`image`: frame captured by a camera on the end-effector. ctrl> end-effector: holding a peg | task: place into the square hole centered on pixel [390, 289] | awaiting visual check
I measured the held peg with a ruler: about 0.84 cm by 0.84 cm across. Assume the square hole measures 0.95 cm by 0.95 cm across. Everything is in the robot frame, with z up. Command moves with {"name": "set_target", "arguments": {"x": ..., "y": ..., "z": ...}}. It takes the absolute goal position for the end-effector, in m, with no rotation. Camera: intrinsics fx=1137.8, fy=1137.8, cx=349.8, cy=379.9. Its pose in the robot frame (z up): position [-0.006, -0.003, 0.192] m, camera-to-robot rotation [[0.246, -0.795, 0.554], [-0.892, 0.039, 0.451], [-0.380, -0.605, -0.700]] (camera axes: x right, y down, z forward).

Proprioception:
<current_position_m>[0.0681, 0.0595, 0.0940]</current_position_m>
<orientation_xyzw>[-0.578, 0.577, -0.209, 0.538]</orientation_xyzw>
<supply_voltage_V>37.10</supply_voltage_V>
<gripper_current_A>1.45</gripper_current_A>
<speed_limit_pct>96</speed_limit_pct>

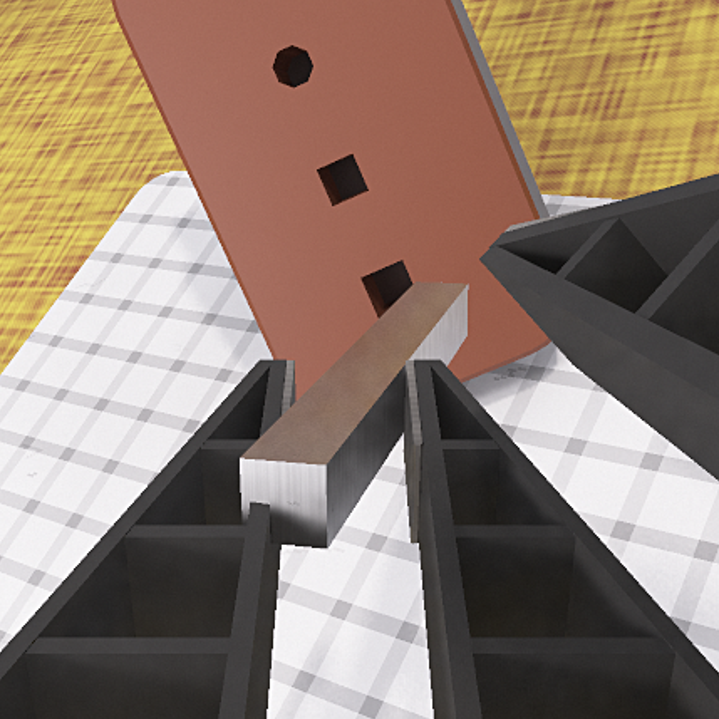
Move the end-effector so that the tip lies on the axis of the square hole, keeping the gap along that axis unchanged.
{"name": "set_target", "arguments": {"x": 0.0629, "y": 0.0703, "z": 0.0940}}
